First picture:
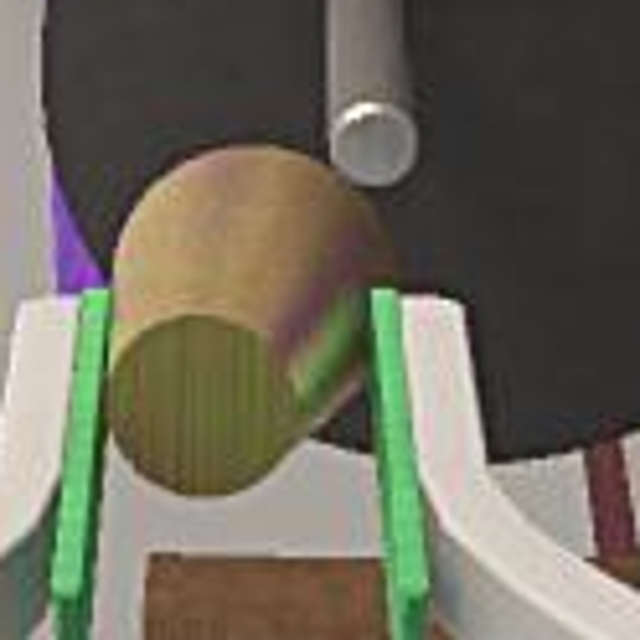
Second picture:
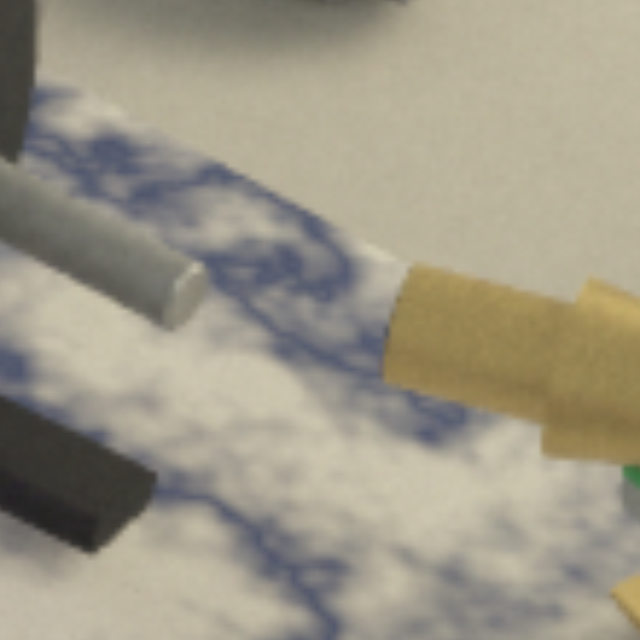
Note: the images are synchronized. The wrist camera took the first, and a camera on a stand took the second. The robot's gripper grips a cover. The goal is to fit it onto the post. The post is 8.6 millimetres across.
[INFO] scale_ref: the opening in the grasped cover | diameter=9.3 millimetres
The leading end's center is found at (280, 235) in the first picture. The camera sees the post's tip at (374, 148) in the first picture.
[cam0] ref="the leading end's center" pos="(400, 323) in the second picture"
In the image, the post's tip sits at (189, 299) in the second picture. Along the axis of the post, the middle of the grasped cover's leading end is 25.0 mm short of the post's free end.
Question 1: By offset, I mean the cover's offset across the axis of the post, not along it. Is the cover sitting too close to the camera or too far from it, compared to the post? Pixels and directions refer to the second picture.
Too close
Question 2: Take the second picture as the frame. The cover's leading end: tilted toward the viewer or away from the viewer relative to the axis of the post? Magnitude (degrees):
Toward, 10°
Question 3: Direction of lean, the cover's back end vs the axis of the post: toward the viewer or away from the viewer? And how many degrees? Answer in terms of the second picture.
Away, 10°
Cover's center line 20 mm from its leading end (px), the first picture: (254, 291)
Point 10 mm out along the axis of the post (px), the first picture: (377, 193)
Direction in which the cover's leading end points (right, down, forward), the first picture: [0.11, -0.07, 0.99]
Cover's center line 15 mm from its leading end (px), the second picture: (529, 357)
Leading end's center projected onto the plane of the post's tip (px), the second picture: (217, 227)
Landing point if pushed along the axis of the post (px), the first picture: (285, 114)
